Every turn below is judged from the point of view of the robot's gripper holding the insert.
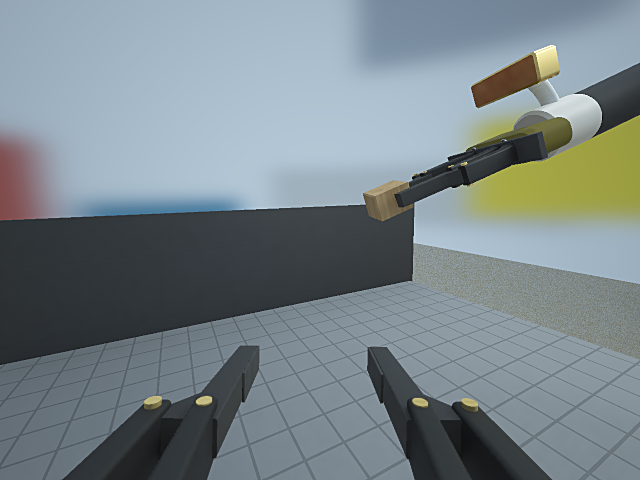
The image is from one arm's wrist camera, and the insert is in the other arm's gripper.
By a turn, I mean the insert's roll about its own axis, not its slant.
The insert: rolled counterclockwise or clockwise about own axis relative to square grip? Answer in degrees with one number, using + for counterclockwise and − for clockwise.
10

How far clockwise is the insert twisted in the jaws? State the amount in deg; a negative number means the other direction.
-10
